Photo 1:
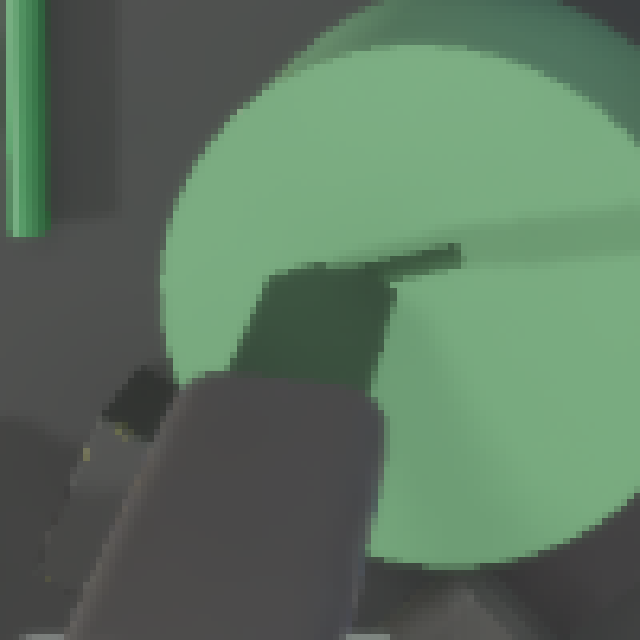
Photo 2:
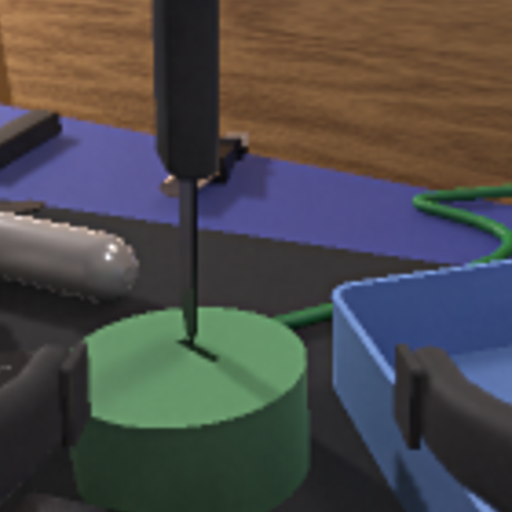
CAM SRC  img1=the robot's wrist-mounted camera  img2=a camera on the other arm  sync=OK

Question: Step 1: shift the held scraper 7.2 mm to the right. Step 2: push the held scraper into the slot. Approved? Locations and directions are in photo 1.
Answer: No. Tilt the held scraper's back end 8° to the left, pivoting on its tip. Turn it 23° anticlockwise, as seen from its back end. Then make that move, and push it straight in.
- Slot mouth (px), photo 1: [394, 269]
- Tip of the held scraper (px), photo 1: [339, 268]
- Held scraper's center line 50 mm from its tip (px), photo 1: [288, 413]
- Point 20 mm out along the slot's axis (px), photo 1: [359, 325]
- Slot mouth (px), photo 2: [198, 350]
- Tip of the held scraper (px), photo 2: [189, 338]
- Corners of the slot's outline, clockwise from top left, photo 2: [175, 342], [184, 338], [221, 358], [212, 362]
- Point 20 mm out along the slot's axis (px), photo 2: [192, 288]
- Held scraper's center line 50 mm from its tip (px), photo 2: [187, 186]
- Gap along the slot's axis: 0.5 mm
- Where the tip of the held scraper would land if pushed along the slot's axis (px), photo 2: [189, 340]
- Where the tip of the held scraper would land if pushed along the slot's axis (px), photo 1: [340, 266]
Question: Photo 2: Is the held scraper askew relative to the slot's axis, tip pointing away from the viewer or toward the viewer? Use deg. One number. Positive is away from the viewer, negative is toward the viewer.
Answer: 6
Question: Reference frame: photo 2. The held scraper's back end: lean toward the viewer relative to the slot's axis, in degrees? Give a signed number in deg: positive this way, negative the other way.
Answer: 6
